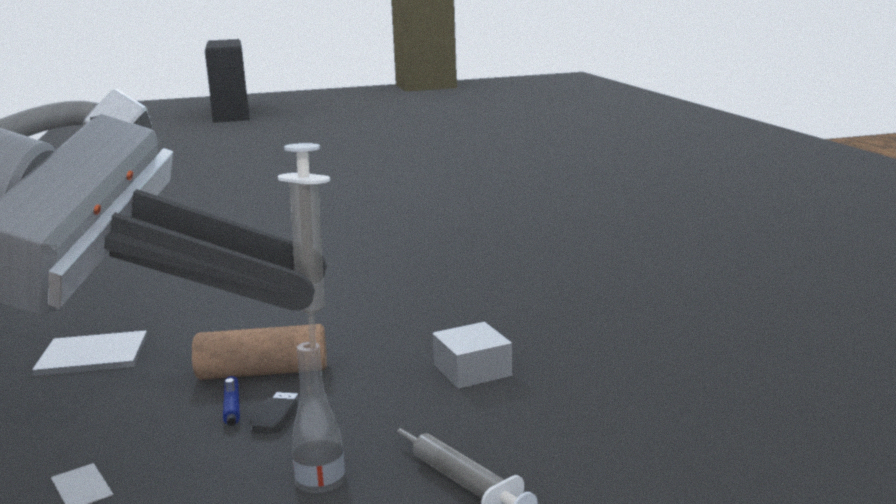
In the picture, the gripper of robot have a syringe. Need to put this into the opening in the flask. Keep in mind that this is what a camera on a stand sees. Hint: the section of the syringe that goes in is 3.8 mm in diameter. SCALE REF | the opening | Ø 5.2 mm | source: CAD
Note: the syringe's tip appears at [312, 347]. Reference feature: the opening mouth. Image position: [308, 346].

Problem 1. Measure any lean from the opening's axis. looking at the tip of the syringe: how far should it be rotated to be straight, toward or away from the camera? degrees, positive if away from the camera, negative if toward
+3°
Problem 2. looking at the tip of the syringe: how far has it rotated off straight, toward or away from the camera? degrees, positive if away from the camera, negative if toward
-3°
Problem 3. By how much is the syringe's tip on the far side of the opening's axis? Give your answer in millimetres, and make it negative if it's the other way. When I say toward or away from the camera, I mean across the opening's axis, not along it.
-3.0
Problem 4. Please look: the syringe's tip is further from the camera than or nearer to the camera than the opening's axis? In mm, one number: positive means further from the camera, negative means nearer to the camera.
-3.0
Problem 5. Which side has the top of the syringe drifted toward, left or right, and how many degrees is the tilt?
Right, 2°
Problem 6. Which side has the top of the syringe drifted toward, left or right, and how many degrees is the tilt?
Right, 2°
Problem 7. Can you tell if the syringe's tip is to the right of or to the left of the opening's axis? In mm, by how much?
right, 2.4 mm
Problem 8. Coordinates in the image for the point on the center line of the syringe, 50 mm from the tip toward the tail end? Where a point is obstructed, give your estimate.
[307, 252]
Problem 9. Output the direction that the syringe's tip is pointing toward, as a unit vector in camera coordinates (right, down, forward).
[0.01, 0.97, 0.25]
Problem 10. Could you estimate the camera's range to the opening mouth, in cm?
45.6 cm
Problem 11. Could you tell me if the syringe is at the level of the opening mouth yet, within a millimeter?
yes
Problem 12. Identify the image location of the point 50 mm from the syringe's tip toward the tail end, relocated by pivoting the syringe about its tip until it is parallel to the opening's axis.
[304, 254]
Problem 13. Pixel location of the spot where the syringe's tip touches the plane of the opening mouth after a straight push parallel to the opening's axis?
[313, 348]
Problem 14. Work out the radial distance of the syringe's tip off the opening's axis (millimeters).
3.8 mm
